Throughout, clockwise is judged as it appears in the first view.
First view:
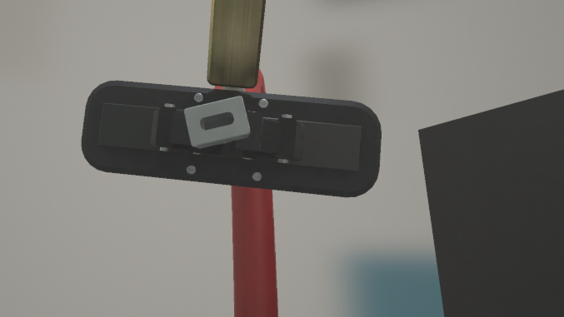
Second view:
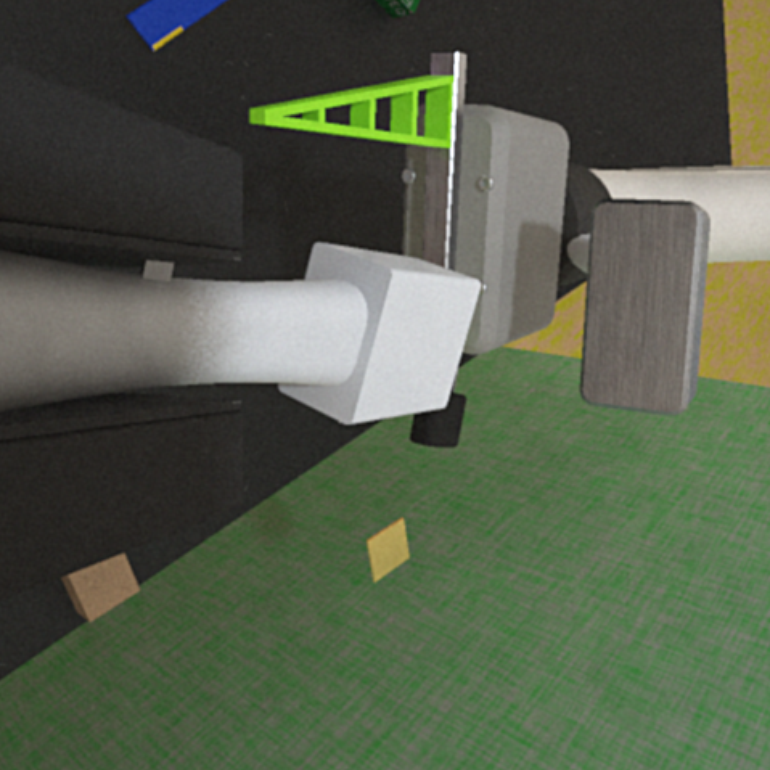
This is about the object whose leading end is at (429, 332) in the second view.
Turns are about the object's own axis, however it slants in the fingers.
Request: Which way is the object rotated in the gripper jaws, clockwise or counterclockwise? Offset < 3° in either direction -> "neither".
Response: Counterclockwise
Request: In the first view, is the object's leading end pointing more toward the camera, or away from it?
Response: Toward
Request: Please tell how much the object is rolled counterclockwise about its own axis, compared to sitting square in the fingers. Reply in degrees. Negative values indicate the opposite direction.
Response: 19
